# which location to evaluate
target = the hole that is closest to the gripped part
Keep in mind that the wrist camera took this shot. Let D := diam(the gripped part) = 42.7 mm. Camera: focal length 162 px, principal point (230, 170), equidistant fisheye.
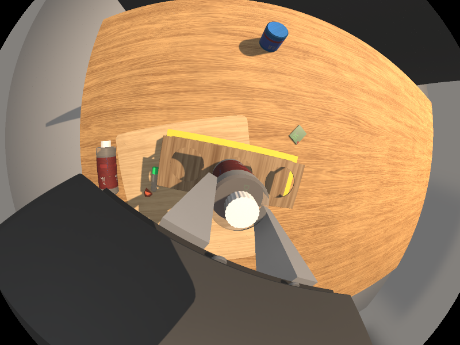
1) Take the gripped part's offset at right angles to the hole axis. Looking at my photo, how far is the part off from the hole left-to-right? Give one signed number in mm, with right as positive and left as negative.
-8 mm
